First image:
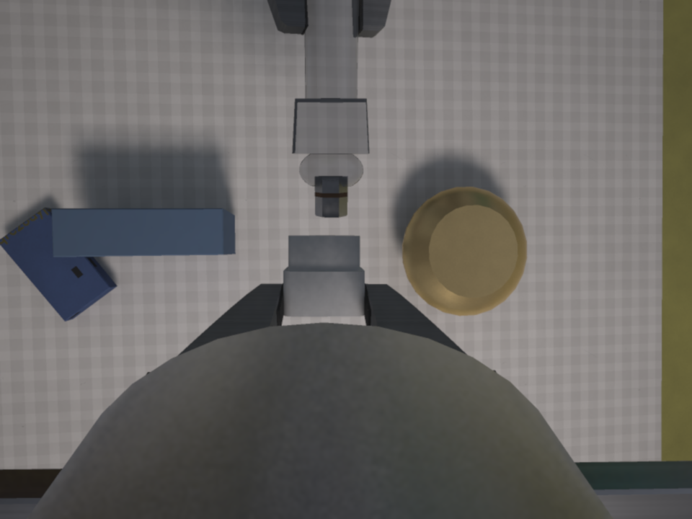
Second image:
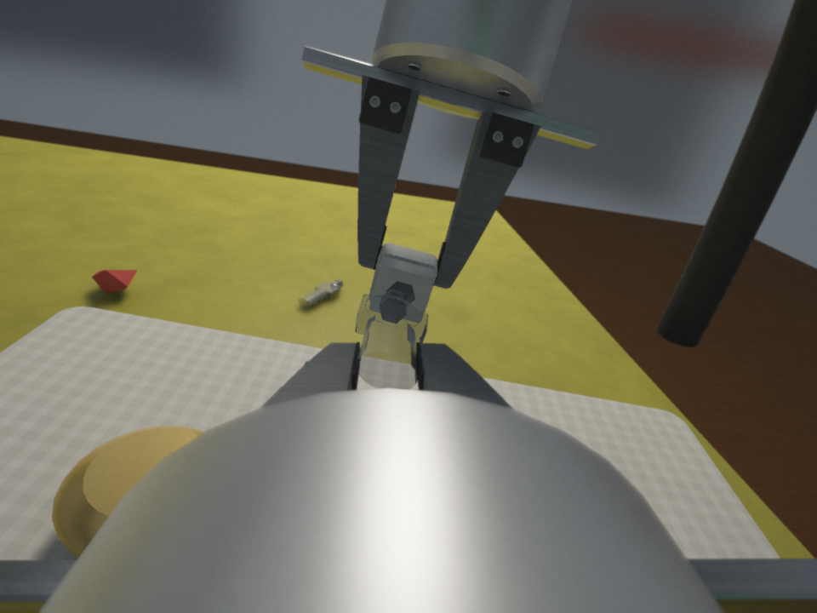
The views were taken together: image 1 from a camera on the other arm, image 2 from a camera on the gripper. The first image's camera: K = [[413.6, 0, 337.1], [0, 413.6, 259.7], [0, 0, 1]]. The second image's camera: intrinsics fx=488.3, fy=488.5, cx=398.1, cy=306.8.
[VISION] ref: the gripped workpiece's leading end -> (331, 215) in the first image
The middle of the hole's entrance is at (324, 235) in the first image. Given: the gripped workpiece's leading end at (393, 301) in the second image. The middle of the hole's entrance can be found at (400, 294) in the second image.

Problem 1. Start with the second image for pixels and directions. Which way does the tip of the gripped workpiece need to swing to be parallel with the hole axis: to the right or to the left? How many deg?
1° right

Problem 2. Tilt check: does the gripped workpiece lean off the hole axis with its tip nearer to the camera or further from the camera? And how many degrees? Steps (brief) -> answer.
If it were straight, the gripped workpiece would be seen about 24° from end-on
It's seen about 15° from end-on
Its back end leans 24 - 15 = 9° nearer to the camera, so its tip points further from the camera
Answer: 9° further

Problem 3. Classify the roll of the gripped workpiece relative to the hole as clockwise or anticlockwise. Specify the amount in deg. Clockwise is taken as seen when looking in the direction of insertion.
3° clockwise
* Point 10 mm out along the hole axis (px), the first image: (324, 204)
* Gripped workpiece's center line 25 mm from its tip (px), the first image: (331, 134)
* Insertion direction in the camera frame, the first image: [-0.01, 1.00, 0.07]
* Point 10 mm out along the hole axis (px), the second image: (399, 305)
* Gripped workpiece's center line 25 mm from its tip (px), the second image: (391, 321)
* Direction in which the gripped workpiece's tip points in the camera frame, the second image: [0.02, -0.27, 0.96]
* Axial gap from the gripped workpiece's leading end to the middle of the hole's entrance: 6.3 mm
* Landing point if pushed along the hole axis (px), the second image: (395, 294)
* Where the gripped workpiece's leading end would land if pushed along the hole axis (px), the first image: (331, 235)

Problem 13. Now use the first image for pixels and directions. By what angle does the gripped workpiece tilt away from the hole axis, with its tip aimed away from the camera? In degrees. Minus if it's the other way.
9

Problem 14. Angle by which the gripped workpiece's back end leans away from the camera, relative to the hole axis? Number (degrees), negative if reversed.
-9
